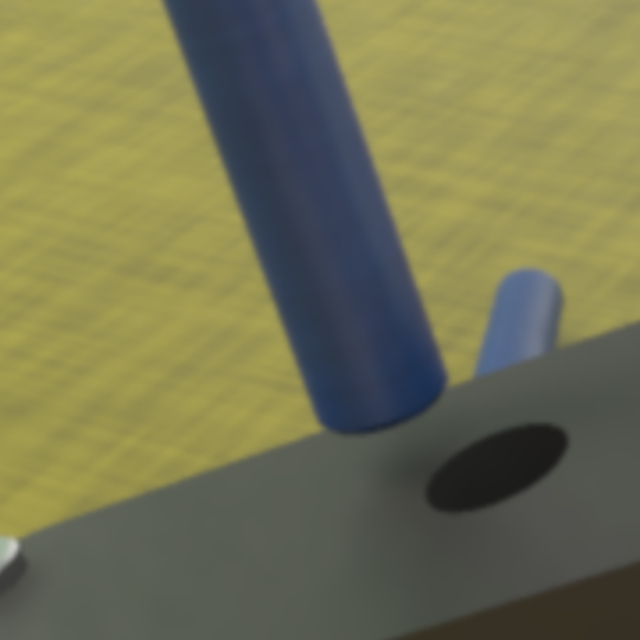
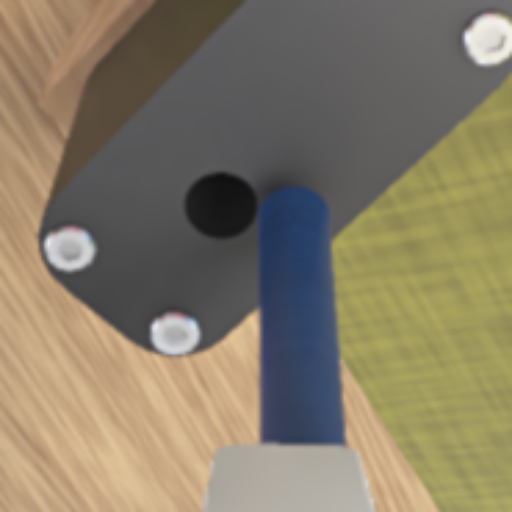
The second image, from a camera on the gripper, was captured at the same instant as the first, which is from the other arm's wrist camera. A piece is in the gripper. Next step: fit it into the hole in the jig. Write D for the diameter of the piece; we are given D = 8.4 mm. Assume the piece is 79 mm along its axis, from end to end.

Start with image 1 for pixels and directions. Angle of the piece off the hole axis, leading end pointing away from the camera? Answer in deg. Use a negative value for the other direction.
-3
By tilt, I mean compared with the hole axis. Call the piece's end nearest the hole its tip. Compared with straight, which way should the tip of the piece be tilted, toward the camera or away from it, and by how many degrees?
Away from the camera, 3°
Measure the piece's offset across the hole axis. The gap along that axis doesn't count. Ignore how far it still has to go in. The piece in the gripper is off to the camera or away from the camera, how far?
Away from the camera, 7.7 mm.
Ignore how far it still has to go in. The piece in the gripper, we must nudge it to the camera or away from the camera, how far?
To the camera, 7.7 mm.
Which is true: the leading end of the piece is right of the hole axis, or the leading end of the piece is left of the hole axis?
Left
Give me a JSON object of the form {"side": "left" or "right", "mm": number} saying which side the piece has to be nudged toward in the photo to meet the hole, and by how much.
{"side": "right", "mm": 4.3}
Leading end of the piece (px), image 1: (386, 409)
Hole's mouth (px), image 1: (496, 467)
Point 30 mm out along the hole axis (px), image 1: (273, 9)
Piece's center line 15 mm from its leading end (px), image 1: (304, 181)
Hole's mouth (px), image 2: (221, 205)
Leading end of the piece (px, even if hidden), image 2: (294, 213)
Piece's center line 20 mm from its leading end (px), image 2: (297, 311)
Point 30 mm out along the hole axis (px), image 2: (214, 327)
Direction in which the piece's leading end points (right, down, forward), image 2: [0.03, -0.57, 0.82]
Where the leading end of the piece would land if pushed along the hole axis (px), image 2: (293, 202)
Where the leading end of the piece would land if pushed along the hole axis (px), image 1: (407, 450)
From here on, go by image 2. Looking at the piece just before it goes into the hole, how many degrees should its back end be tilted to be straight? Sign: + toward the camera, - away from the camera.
+7°
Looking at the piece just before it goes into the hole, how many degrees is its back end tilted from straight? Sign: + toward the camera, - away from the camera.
-7°
